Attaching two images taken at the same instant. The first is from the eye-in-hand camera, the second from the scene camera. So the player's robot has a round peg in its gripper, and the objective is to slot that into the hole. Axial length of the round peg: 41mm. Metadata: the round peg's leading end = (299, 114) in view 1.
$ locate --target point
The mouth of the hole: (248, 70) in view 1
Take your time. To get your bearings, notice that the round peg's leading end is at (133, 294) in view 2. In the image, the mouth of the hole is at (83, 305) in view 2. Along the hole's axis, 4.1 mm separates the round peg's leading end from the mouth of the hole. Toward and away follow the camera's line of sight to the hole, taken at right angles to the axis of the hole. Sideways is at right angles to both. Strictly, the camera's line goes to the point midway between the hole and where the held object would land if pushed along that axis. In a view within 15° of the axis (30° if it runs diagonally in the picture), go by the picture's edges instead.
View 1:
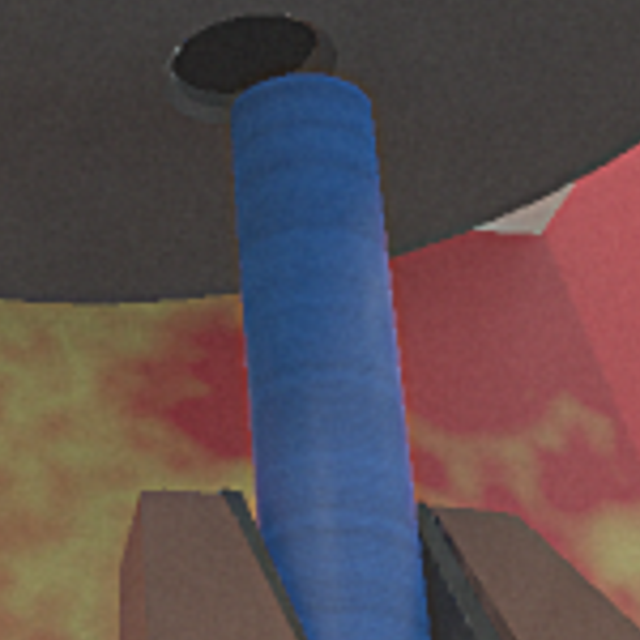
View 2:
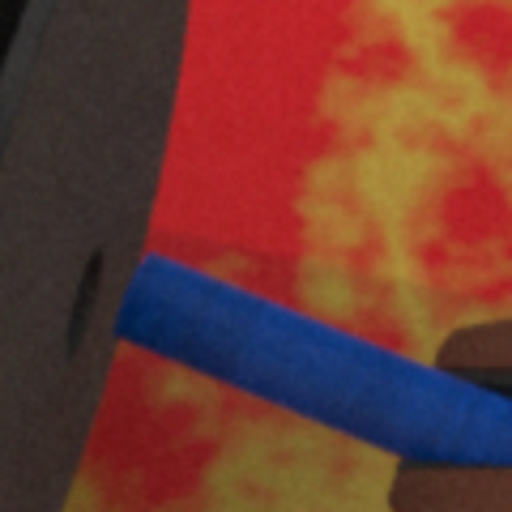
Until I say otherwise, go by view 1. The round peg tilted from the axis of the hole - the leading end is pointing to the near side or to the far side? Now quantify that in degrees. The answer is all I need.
1° to the near side
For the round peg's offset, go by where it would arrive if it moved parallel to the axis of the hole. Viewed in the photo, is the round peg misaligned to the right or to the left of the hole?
Right
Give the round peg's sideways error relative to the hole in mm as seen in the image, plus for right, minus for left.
+2 mm
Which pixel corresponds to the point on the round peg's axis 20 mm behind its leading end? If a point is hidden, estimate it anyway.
(322, 366)
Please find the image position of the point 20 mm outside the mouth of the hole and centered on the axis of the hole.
(309, 303)
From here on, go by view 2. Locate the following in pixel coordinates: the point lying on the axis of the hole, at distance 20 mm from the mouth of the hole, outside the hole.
(286, 359)
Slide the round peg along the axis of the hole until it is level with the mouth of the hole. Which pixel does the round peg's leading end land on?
(92, 283)
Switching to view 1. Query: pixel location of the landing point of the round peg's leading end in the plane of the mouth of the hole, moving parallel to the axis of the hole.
(287, 69)
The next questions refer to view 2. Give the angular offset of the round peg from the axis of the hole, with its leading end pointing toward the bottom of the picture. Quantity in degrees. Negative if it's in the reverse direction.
-8
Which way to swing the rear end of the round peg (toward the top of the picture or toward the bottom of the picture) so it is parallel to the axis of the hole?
up
